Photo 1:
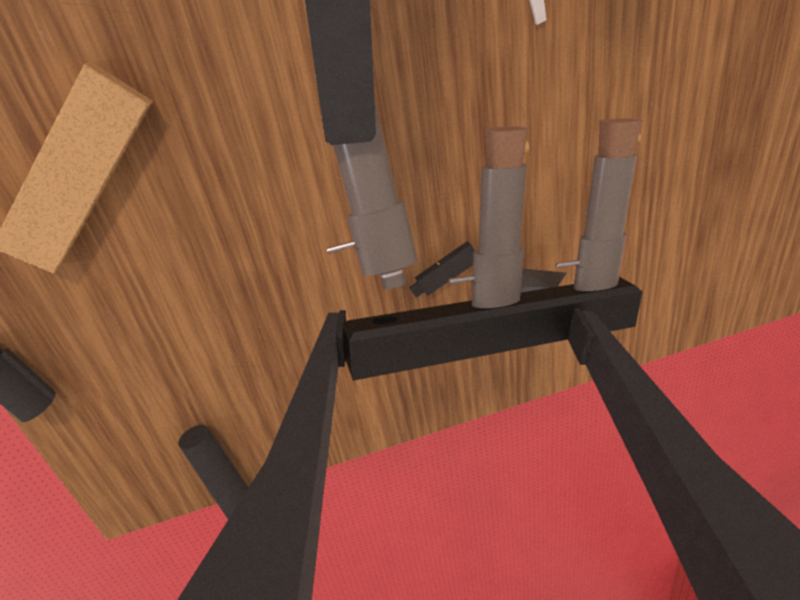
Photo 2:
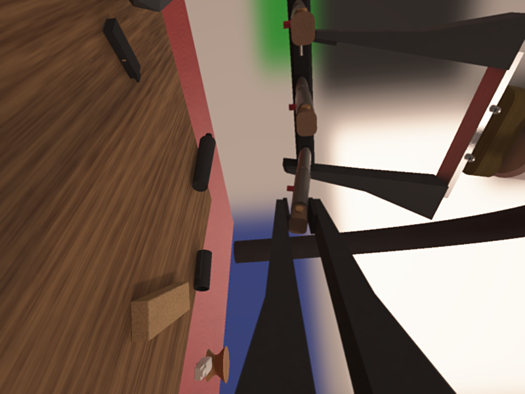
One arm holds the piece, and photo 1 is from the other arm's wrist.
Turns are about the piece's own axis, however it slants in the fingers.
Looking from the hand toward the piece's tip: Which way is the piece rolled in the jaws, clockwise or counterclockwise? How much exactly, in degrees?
Counterclockwise, 1.2°
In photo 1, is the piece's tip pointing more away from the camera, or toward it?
Away
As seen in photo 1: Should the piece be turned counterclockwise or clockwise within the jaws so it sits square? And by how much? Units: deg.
Clockwise, 1.2°
